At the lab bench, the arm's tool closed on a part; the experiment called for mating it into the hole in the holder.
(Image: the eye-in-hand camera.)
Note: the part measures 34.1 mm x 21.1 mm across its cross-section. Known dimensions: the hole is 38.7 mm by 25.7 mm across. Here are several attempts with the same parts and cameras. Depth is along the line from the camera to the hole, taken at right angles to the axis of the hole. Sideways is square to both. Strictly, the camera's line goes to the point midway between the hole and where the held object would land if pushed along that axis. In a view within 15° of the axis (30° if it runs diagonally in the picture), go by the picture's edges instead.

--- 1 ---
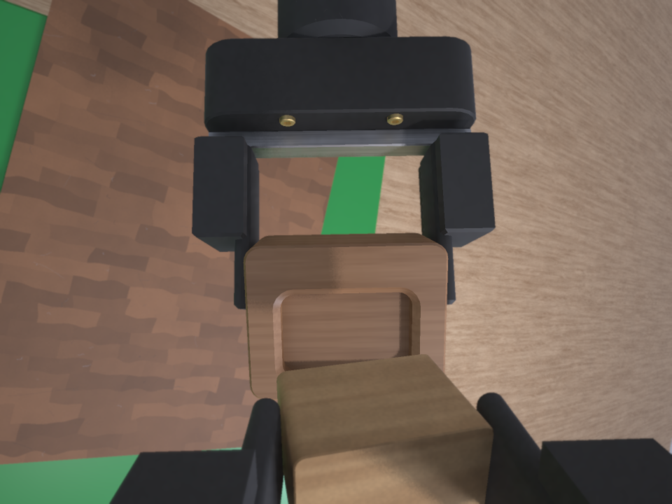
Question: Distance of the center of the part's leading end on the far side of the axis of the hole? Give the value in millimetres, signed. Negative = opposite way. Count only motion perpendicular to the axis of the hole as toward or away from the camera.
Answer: 3.2
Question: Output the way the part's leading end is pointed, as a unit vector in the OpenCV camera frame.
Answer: [-0.23, -0.28, 0.93]

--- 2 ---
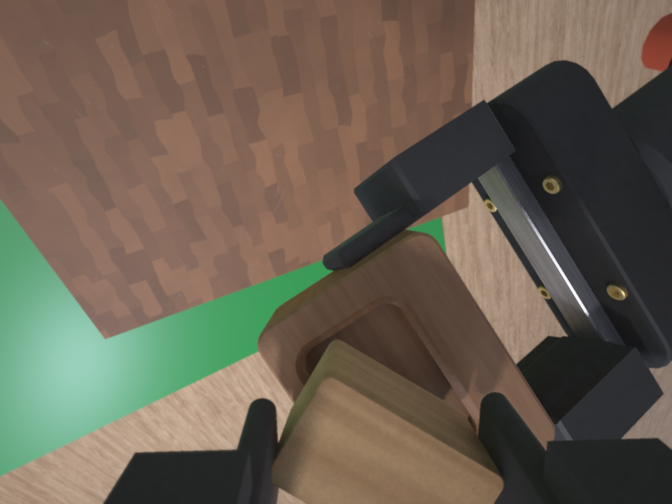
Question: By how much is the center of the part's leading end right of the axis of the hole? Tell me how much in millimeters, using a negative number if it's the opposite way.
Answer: -4.2
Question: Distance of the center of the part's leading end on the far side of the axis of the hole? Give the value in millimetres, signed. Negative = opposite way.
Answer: 1.8
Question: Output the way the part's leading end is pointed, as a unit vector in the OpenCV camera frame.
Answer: [0.06, -0.05, 1.00]

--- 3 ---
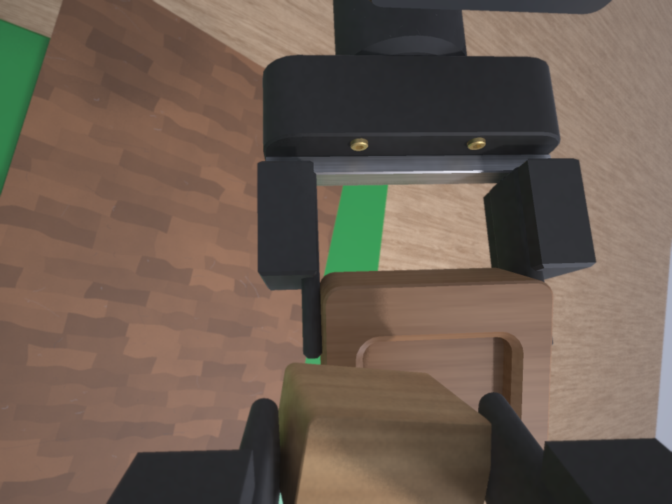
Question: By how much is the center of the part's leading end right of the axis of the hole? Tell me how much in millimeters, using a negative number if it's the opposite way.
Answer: -20.3
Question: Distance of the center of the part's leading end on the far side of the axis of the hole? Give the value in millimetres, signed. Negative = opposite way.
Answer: -11.2
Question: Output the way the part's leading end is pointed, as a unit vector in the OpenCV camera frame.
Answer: [-0.25, -0.10, 0.96]

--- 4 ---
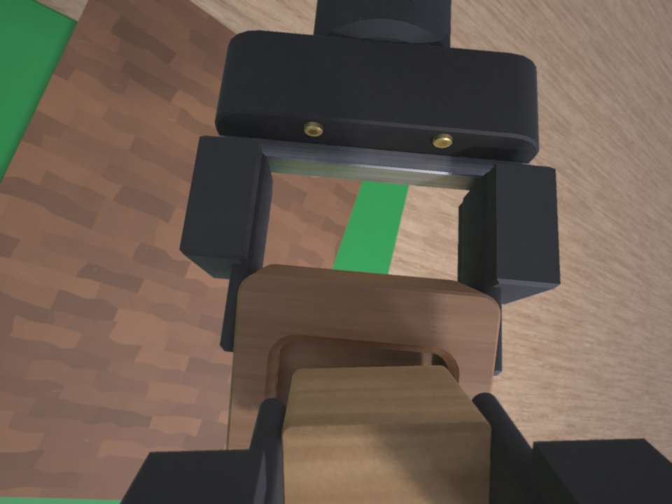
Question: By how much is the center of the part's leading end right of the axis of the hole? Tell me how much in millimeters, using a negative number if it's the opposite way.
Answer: 2.2
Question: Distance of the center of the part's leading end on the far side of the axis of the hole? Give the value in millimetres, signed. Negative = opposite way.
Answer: 1.5
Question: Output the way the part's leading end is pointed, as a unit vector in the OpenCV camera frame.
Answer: [-0.02, -0.11, 0.99]

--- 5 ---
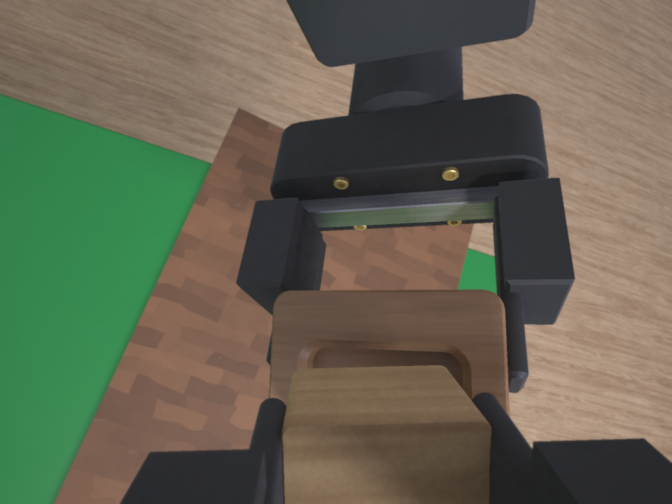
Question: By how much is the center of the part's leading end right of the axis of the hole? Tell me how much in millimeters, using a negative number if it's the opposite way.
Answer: 0.0
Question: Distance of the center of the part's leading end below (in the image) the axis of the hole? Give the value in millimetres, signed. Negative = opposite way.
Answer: 0.4
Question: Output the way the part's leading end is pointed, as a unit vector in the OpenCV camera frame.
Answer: [-0.02, -0.11, 0.99]
